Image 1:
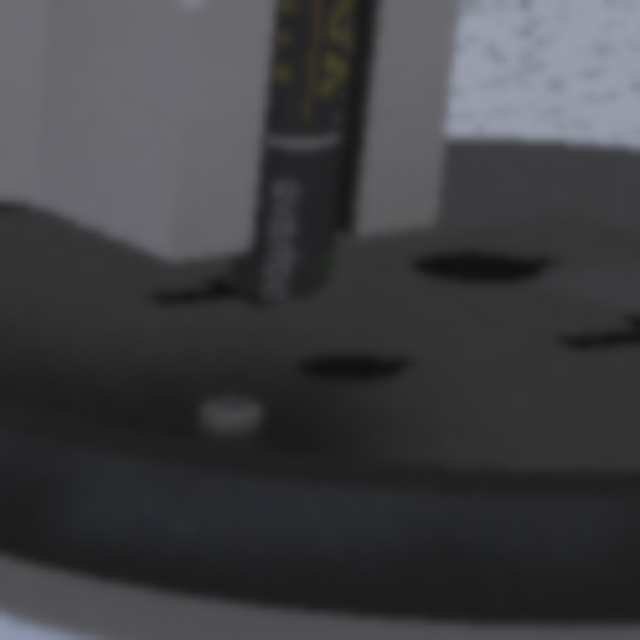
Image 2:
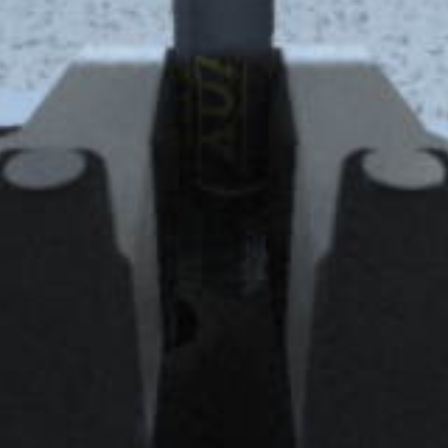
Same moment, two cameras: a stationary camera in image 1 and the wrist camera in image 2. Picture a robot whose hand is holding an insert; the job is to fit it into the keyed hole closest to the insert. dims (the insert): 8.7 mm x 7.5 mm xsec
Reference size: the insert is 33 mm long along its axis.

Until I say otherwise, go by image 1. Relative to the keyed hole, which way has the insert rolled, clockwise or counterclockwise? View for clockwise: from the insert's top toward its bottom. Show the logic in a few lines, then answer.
Across its bottom, its midline runs from (230, 291) to (318, 279)
Matched to the keyed hole, that would run from (226, 289) to (322, 281)
So it's rolled about 8° counterclockwise
=> counterclockwise
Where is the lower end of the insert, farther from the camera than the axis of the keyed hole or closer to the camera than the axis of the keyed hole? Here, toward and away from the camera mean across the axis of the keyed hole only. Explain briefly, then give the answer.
Image 1: bottom at (274, 285), keyed hole at (349, 366)
Image 2: bottom at (229, 273), keyed hole at (160, 319)
Let g be the gap along the axis, d the offset away from image 1's camera, and s the offset to the right in image 1
s ≈ -6.3 mm
In image 1 it looks 6.1 mm out along the axis: 0.97 g + 0.25 d = 6.1
In image 2 it looks 4.2 mm out along the axis: 0.68 g - 0.52 d + 0.51 s = 4.2
Solving: g = 7.5 mm, d = -4.5 mm
=> closer
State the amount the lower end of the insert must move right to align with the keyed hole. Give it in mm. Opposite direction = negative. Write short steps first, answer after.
Bottom at (274, 285), keyed hole at (349, 366)
Gap along the axis ≈ 7.5 mm
Pushed straight in, it lands at (269, 377)
Its miss has a component of 79.0 px left
Scale that way ≈ 12.46 px/mm
Offset = 79.0 / 12.46 = 6.3 mm
=> 6.3
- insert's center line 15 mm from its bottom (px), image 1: (293, 100)
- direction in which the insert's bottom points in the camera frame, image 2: [0.00, 0.86, 0.52]
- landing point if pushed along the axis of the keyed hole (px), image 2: (229, 322)
